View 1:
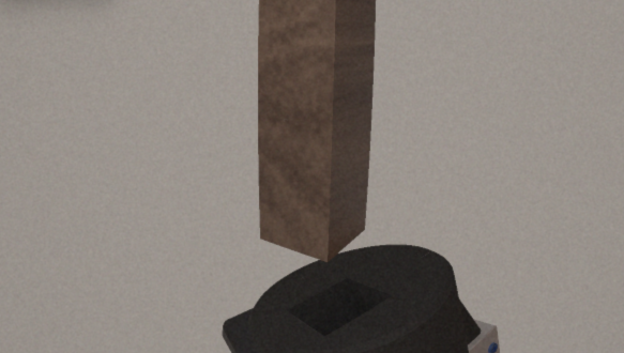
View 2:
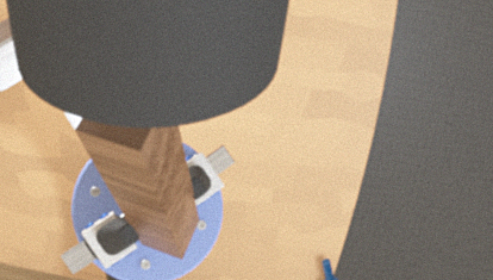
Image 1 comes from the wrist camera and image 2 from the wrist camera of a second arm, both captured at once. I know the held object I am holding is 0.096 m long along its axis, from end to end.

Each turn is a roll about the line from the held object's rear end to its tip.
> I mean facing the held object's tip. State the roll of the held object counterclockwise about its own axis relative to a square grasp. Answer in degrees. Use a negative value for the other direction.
31.7
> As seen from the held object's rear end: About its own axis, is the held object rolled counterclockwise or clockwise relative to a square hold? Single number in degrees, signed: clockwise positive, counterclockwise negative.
31.7
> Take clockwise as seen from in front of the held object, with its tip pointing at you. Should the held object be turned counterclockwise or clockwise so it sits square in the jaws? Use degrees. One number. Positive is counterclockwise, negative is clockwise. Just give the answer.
-31.7
